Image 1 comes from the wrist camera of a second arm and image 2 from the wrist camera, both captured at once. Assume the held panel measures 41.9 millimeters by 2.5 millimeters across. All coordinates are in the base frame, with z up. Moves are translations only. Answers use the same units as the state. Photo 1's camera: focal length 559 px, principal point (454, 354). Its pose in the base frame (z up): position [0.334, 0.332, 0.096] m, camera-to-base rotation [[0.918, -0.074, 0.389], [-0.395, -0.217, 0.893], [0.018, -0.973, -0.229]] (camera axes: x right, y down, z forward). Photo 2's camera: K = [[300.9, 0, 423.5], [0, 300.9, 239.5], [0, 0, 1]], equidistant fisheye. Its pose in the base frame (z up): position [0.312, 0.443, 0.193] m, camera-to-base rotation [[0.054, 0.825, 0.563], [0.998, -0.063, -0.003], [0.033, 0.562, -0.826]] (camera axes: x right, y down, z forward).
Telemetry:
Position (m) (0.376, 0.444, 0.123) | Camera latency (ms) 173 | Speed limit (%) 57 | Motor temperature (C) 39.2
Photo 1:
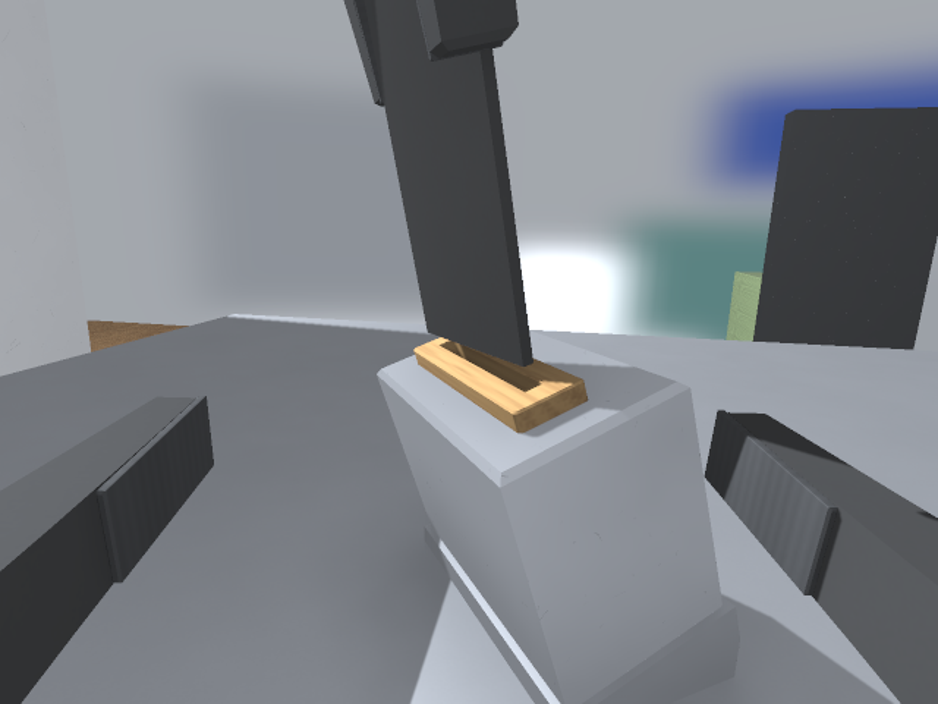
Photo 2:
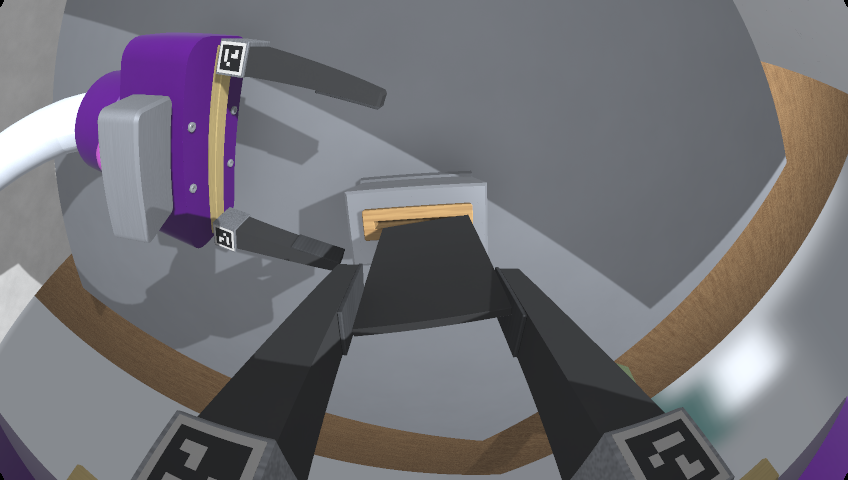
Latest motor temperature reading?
39.2 C
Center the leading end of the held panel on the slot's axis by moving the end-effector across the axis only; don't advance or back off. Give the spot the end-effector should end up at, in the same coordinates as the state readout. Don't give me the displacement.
(0.376, 0.440, 0.123)
